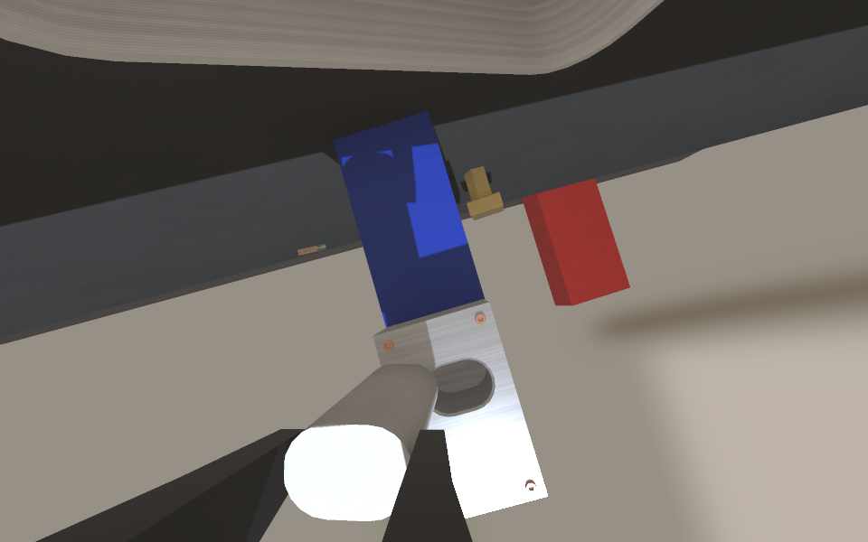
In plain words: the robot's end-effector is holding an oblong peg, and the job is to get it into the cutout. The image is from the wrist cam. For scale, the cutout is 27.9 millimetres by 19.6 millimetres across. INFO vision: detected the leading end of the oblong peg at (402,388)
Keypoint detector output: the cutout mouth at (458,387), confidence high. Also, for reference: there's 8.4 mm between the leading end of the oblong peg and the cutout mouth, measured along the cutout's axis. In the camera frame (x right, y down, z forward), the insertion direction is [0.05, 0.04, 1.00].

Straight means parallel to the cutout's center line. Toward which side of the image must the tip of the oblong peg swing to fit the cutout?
Left

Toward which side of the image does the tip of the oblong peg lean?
Right

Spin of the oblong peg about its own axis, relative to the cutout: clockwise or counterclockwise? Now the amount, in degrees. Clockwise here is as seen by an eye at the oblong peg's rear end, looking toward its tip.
Clockwise, 16 degrees

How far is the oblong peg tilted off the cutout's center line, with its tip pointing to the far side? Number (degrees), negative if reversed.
1

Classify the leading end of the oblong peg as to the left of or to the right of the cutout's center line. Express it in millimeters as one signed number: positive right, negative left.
-21

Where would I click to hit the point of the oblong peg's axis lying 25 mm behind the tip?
(388,409)

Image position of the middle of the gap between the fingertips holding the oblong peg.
(363,446)

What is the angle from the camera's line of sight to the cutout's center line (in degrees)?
16 degrees

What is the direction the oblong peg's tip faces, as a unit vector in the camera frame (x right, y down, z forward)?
[0.08, 0.07, 0.99]

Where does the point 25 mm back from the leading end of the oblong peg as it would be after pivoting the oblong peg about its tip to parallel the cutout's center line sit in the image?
(391,411)

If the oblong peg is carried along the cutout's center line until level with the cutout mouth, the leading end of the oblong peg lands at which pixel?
(405,382)

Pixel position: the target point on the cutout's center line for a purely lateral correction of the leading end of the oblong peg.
(458,393)
